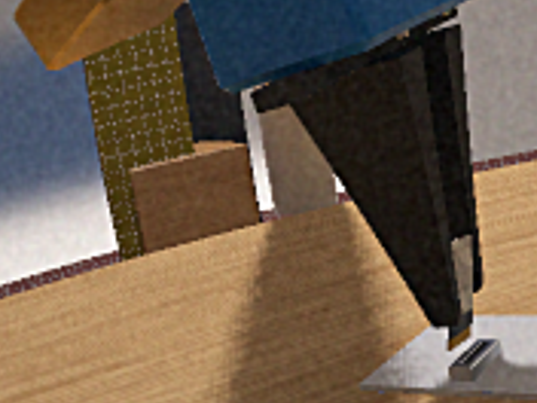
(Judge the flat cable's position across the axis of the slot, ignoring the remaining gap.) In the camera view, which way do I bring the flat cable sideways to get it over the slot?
To the right

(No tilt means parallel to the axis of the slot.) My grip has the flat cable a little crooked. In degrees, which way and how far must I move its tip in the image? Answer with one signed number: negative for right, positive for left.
-9°

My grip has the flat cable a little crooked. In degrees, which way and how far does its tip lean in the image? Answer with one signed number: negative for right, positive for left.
9°

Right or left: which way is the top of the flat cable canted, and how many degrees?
Right, 9 degrees
